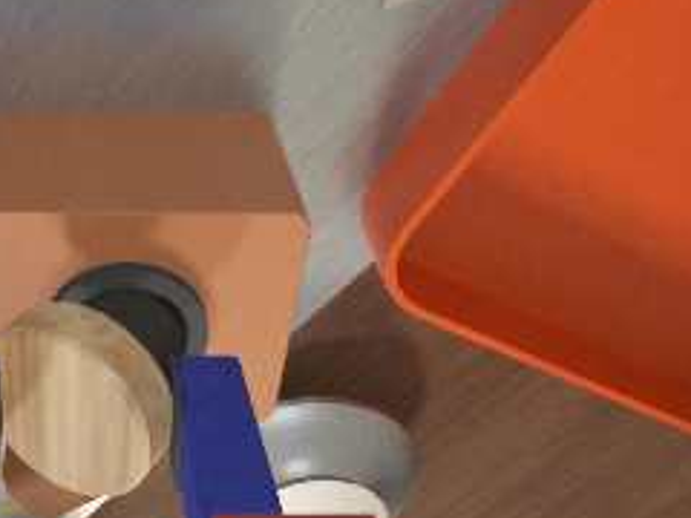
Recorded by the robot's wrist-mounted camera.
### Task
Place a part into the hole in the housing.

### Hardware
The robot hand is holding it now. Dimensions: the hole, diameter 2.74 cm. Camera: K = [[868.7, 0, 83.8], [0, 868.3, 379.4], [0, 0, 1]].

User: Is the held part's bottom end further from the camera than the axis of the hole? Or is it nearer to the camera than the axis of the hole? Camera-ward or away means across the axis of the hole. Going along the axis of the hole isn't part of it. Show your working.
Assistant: Leading end at (139, 336), hole at (125, 339)
Gap along the axis ≈ 7.7 mm
Pushed straight in, it lands at (138, 313)
Its miss has a component of 24.5 px nearer to the camera
Scale that way ≈ 3.66 px/mm
Offset = 24.5 / 3.66 = 6.7 mm
Answer: Nearer
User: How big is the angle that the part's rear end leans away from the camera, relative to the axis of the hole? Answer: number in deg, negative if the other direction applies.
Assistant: -5
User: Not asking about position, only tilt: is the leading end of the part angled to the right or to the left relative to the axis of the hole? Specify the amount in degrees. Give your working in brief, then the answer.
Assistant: Leading end at (139, 336)
20 mm back along its center line: (86, 389)
If it were straight, that would be at (144, 404)
The difference has a component of 57.2 px to the left
At about 5.3 px/mm, that's 57.2 / 5.3 = 10.8 mm
Its rear end leans asin(10.8 / 20) = 33° that way, so its leading end points to the right
Answer: Right, 33°
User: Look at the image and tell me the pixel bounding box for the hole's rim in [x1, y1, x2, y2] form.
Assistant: [63, 288, 188, 385]
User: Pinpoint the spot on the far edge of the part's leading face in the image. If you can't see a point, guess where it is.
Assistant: (140, 378)
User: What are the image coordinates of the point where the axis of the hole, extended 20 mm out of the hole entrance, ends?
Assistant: (129, 402)
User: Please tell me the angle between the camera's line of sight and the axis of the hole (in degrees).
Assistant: 39°
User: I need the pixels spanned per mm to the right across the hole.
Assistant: 4.6
